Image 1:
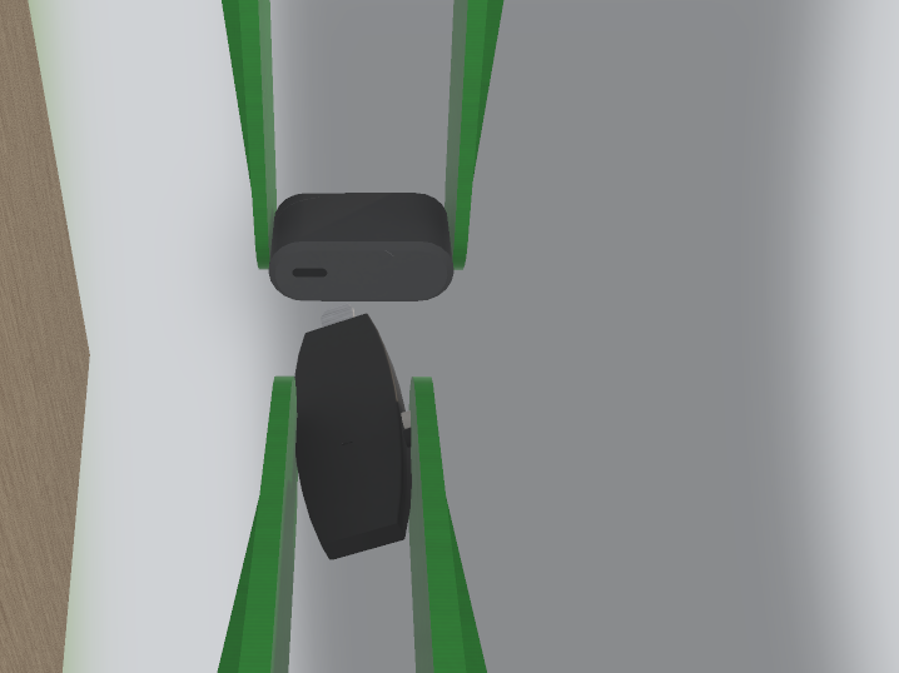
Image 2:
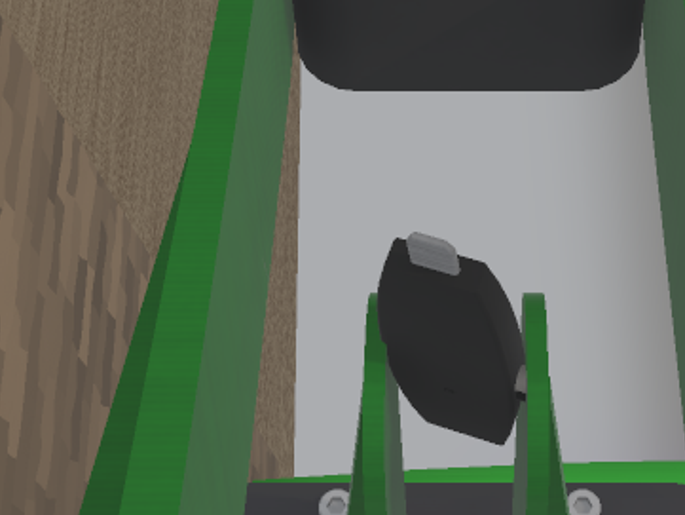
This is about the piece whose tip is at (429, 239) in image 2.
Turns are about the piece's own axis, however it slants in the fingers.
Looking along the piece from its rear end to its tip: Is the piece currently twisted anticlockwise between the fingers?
Yes
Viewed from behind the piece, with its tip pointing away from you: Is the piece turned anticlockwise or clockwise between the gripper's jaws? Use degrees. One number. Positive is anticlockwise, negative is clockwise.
19
